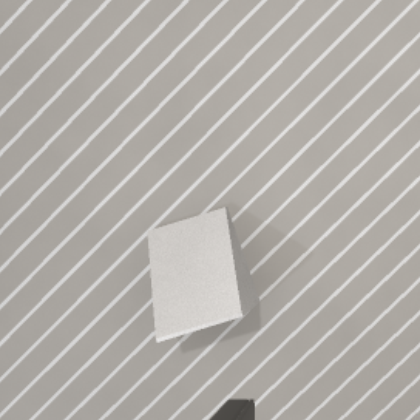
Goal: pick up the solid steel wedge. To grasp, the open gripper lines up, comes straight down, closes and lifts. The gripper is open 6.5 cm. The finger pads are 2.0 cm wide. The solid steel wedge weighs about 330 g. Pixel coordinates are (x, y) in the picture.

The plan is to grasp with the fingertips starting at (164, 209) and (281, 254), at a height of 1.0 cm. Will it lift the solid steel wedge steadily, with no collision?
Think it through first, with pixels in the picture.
Way in: clear.
The fingers overlap it by 0.7 cm from their tips.
They meet a corner or a slope.
That's too steep for friction to hold.
Answer: No
